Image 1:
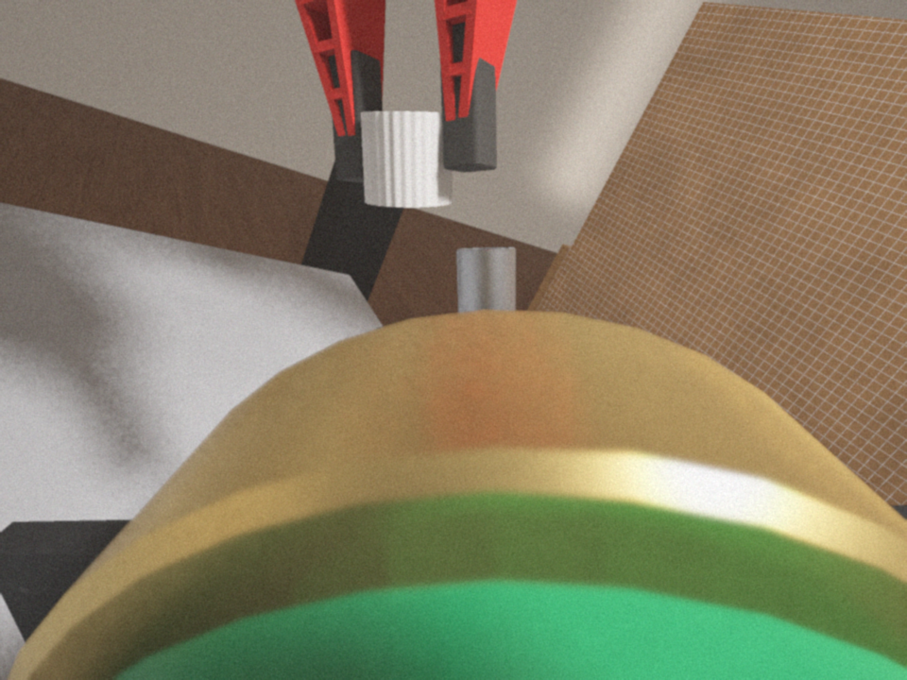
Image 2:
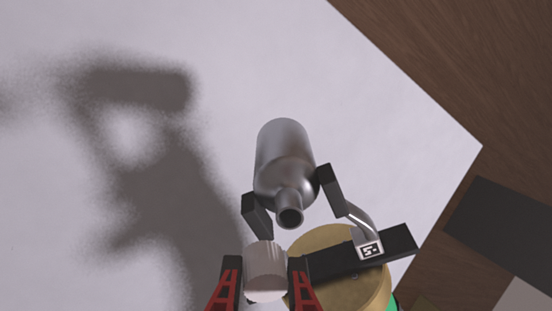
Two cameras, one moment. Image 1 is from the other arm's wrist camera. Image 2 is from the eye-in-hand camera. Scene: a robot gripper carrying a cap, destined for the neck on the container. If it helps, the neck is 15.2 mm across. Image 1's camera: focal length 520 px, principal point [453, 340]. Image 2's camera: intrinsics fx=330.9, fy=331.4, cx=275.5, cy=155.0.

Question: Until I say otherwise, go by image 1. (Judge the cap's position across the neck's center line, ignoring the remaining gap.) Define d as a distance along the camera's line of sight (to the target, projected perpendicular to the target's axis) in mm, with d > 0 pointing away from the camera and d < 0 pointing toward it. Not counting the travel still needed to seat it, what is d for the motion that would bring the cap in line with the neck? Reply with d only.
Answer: 5.5

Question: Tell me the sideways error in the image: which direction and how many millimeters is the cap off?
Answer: Left, 19.0 mm

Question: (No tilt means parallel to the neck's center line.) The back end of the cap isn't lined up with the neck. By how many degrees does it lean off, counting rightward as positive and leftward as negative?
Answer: +2°

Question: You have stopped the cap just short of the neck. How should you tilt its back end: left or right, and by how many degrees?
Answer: Left, 2°

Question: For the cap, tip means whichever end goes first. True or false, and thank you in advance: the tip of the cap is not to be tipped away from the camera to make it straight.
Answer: True
